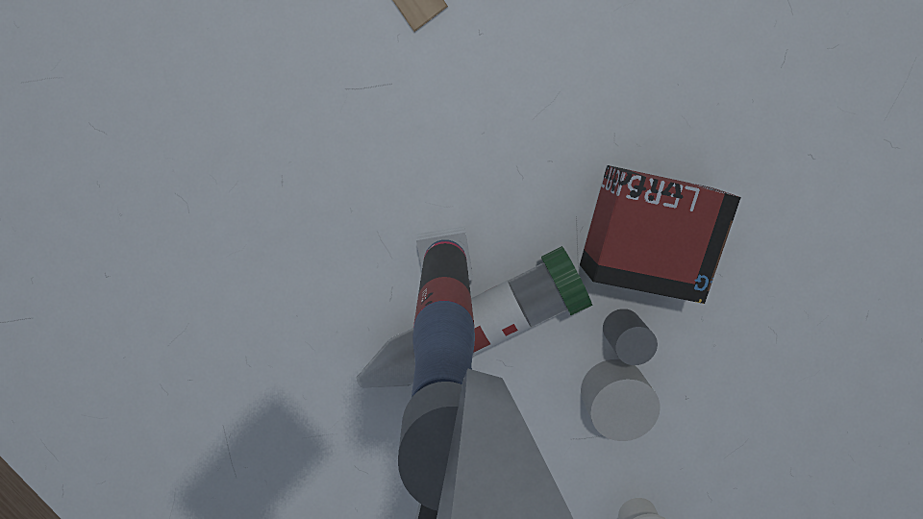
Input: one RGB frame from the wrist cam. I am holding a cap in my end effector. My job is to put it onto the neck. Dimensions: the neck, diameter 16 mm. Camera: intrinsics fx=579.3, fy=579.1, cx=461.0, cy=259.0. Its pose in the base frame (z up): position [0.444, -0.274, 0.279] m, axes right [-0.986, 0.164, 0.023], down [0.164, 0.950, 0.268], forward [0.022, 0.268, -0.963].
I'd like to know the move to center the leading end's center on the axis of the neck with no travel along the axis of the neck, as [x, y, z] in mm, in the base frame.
[0.7, 0.6, 0.0]

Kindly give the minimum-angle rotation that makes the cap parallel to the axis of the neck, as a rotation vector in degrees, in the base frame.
[-16, 6, 0]

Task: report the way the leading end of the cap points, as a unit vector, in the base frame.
[0.10, 0.27, -0.96]

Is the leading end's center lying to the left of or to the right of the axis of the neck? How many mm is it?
1 mm right

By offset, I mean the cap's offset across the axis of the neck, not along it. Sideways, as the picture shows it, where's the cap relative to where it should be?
Too far right

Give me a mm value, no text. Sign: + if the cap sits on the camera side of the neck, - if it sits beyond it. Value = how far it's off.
1

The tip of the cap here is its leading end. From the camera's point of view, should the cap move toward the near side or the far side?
Toward the far side.

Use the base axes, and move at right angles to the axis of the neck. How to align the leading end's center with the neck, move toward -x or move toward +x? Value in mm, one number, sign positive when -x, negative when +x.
-1

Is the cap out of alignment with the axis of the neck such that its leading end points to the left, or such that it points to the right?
left

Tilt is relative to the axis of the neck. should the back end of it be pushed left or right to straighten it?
left

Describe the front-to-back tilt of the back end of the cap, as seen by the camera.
Leaning toward the camera

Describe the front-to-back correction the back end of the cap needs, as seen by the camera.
Leaning away from the camera

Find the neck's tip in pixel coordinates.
(442, 406)

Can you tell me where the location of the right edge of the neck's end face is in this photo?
(475, 407)

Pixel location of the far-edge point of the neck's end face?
(442, 435)

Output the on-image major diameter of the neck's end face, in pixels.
65

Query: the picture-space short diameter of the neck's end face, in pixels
57

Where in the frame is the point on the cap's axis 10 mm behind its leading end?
(447, 436)

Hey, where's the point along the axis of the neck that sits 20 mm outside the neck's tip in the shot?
(442, 454)

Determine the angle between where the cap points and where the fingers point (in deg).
24.0

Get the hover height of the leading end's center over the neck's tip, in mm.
9

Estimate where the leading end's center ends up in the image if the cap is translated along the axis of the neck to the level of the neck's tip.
(445, 404)

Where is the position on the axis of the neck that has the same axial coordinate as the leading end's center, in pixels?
(442, 427)
